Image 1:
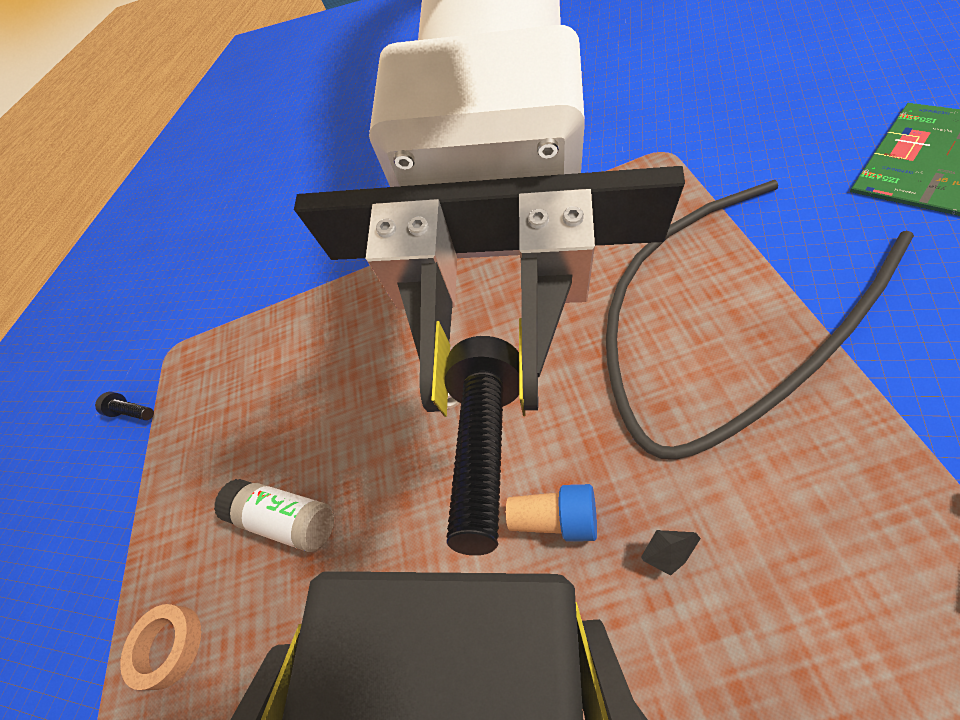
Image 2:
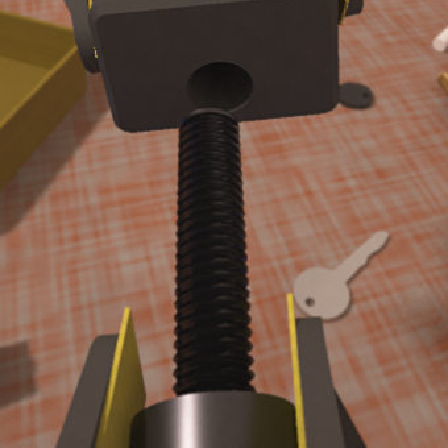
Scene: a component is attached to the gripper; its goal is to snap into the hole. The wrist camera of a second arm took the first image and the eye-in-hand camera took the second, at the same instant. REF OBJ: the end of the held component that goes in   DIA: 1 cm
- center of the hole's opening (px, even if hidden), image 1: (458, 591)
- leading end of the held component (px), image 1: (471, 545)
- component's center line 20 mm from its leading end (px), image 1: (478, 455)
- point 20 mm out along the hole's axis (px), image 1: (464, 482)
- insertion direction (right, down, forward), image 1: [-0.03, 0.84, -0.55]
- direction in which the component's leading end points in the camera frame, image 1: [-0.06, 0.70, -0.71]
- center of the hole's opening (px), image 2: (220, 88)
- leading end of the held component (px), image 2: (208, 125)
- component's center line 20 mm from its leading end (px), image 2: (211, 246)
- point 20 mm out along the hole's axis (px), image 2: (221, 178)
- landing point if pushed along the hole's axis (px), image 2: (209, 92)
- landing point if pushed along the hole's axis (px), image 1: (470, 592)

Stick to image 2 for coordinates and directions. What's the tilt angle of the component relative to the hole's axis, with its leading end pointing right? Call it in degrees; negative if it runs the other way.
-1

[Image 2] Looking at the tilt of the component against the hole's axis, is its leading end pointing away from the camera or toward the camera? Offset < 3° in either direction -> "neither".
toward

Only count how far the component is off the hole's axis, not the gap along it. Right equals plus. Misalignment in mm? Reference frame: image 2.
-2 mm

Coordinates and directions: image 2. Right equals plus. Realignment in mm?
2 mm

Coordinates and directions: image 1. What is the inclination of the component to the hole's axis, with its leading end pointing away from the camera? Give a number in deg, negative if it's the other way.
-12
